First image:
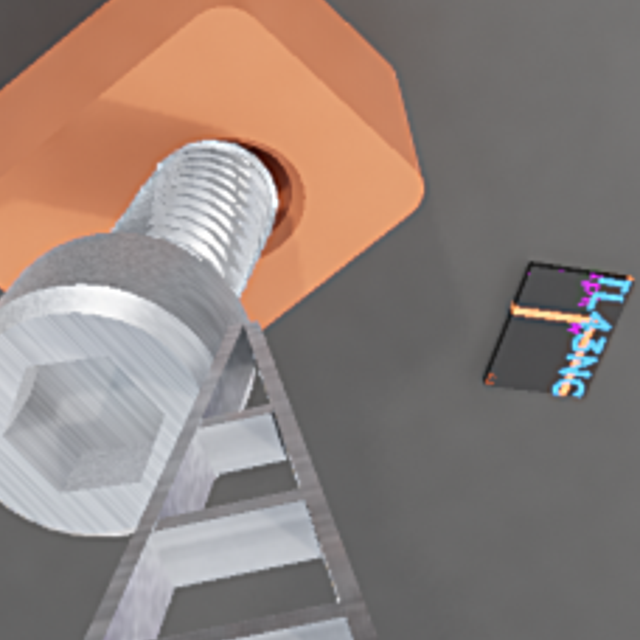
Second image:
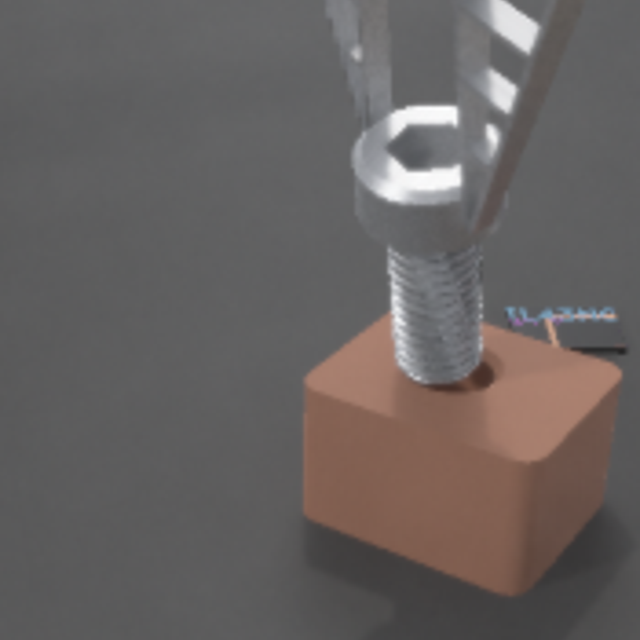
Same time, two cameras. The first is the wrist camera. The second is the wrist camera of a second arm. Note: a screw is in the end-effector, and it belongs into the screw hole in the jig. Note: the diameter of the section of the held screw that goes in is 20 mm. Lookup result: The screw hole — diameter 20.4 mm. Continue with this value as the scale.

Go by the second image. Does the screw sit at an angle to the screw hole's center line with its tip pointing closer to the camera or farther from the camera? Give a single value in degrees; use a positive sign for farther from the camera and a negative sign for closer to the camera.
16

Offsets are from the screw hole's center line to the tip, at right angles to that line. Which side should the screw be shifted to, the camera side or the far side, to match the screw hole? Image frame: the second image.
The far side, 3.2 mm.

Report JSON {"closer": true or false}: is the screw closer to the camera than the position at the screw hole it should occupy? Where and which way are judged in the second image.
{"closer": true}

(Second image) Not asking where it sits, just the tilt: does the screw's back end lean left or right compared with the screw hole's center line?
Left

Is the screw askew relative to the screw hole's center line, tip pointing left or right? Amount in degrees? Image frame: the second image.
Right, 5°
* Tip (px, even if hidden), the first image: (215, 197)
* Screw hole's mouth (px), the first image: (227, 203)
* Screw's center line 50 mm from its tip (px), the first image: (110, 380)
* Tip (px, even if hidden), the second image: (438, 355)
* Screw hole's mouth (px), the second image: (451, 365)
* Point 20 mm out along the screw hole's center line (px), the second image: (457, 288)
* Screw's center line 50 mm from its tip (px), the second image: (431, 181)
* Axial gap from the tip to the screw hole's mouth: 4.1 mm
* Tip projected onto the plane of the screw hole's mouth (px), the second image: (437, 371)
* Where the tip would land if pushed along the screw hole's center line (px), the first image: (215, 182)
